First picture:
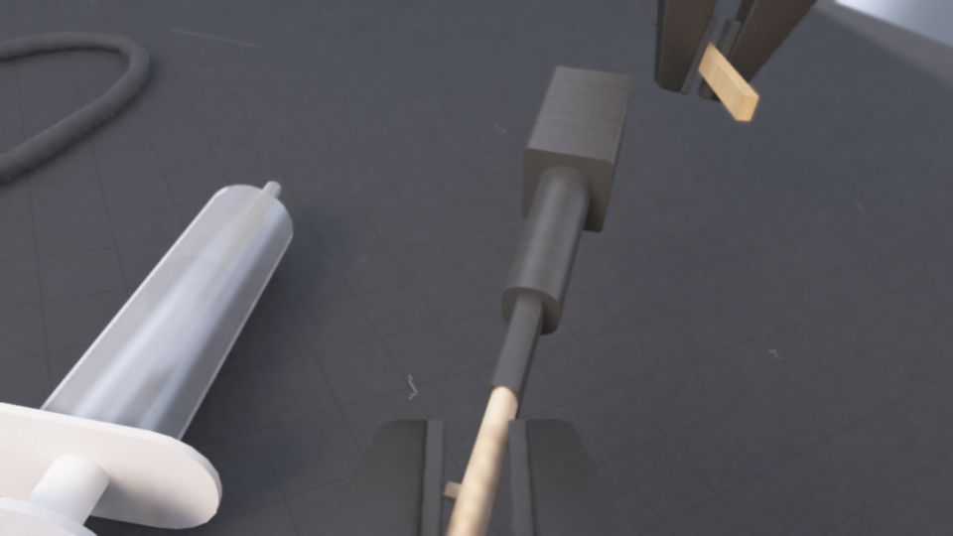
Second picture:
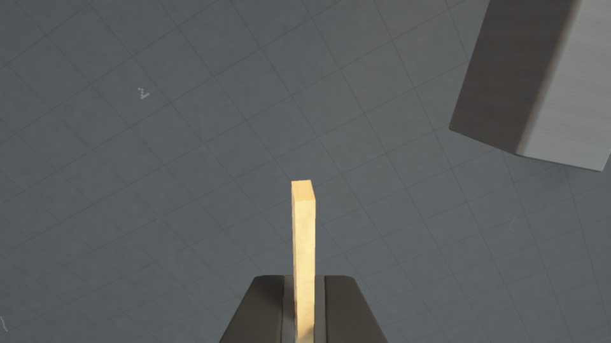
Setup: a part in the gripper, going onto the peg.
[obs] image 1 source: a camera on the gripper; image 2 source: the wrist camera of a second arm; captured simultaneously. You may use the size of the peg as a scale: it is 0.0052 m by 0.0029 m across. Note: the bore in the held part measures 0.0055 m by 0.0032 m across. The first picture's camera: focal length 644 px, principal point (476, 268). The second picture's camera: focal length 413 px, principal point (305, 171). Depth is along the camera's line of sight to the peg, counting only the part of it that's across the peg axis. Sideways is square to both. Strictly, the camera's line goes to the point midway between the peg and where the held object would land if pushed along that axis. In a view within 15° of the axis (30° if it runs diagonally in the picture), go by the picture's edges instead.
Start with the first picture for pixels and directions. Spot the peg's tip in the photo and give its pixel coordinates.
(747, 108)

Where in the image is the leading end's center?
(588, 108)

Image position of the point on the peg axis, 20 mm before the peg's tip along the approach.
(785, 154)

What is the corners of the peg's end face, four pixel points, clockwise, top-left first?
(744, 95), (758, 96), (749, 120), (736, 119)

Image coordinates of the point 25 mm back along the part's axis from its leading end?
(564, 194)

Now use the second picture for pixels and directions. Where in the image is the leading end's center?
(517, 149)

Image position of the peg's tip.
(302, 190)

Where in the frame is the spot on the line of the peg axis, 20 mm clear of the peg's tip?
(301, 53)

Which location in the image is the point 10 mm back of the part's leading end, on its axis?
(542, 83)

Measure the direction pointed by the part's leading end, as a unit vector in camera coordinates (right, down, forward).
[-0.22, 0.94, 0.26]

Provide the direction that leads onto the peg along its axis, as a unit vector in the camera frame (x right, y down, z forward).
[0.00, 0.85, 0.53]

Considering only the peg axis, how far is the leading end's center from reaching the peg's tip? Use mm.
3.9 mm

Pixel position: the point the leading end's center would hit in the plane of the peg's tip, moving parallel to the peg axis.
(511, 171)

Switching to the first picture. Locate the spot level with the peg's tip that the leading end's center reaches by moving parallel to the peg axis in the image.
(586, 100)

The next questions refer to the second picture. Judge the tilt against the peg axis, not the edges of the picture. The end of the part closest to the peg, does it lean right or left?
It leans left.

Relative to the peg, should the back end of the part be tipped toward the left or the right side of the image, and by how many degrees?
Toward the left side, 8 degrees

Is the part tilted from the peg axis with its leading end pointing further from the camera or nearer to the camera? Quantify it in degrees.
20 degrees nearer

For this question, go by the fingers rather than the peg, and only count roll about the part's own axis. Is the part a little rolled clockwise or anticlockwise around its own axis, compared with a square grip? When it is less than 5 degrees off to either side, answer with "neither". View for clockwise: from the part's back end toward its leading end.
neither

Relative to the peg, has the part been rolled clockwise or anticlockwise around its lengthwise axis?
Anticlockwise

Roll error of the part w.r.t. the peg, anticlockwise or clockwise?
Anticlockwise

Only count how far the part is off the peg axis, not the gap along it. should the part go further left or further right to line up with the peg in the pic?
further left

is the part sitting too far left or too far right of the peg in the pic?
too far right

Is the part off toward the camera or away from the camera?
away from the camera

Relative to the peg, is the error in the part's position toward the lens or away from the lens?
Away from the lens
